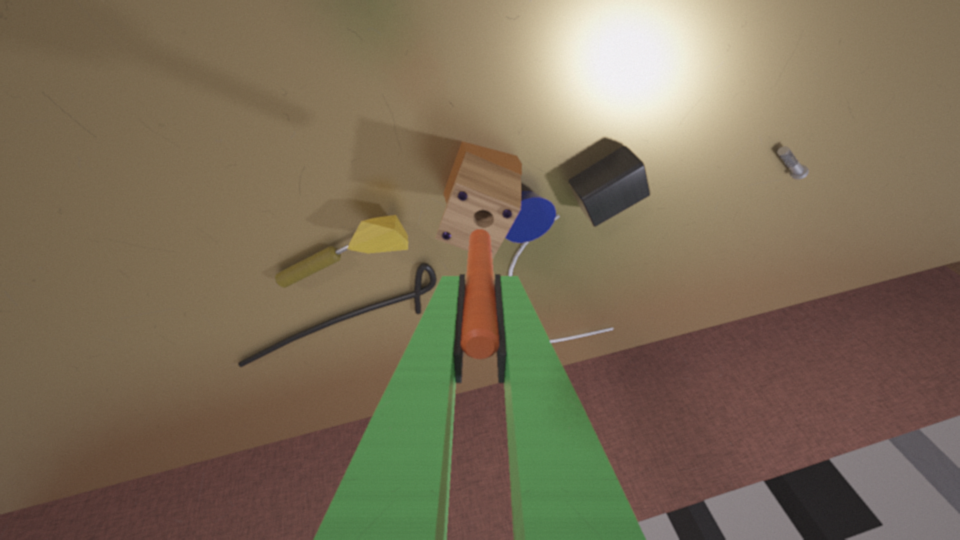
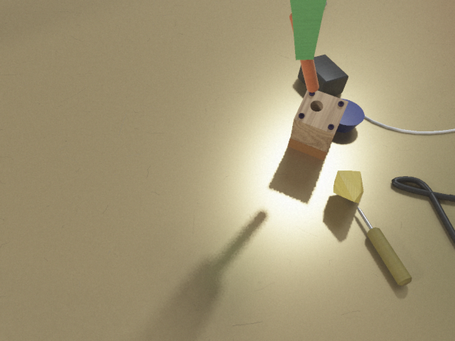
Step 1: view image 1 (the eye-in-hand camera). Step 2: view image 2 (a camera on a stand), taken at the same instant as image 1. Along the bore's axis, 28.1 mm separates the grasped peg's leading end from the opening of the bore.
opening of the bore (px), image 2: (316,106)
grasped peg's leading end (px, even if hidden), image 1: (479,238)
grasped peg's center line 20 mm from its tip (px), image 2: (309,73)
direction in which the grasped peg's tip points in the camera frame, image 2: [0.33, 0.43, 0.84]
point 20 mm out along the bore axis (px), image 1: (479,239)
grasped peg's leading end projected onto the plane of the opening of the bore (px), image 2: (309,105)
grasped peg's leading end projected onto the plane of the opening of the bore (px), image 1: (485,208)
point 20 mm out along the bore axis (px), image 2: (319,94)
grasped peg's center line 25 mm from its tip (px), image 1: (479,258)
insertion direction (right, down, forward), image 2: [0.07, 0.35, 0.93]
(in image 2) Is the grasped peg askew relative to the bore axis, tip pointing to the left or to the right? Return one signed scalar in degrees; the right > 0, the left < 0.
16.1
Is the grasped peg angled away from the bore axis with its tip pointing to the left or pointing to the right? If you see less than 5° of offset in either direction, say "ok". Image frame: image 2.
right
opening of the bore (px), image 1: (483,218)
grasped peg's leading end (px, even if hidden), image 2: (313,88)
